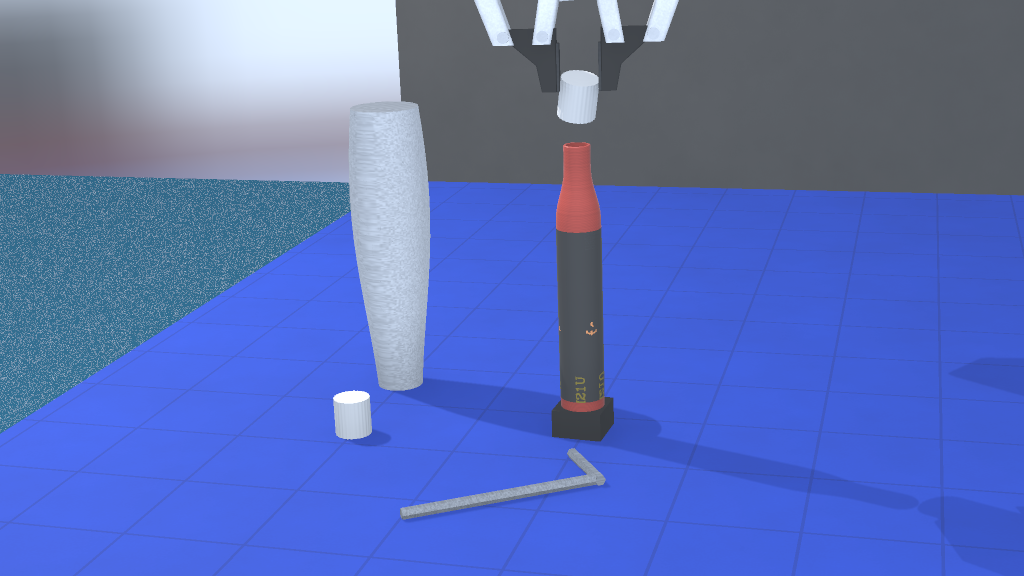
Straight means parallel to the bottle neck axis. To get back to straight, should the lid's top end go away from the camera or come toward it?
Away
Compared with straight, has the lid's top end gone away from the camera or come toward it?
Toward
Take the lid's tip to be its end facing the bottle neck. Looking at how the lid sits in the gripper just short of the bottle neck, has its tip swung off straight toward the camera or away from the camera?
Its tip has swung 16° away from the camera.
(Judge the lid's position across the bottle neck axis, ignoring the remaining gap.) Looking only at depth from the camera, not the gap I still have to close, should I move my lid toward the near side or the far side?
Toward the near side.
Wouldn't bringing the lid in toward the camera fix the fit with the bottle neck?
Yes
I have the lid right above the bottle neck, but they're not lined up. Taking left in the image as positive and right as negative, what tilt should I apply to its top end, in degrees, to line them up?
7°
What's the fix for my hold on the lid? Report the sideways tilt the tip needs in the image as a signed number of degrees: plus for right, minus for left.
7°
